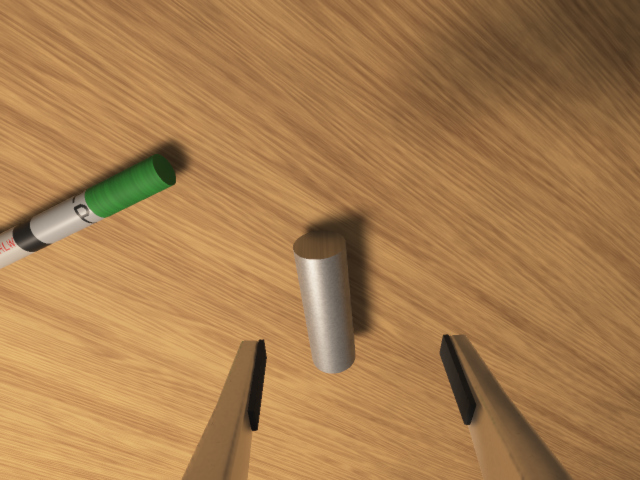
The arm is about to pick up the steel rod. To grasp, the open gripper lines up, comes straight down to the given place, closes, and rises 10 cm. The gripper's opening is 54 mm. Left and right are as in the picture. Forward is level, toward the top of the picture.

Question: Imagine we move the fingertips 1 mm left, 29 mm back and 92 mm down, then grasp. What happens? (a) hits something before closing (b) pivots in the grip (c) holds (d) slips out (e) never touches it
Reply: c

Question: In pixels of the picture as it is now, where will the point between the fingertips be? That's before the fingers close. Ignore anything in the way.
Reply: (334, 255)
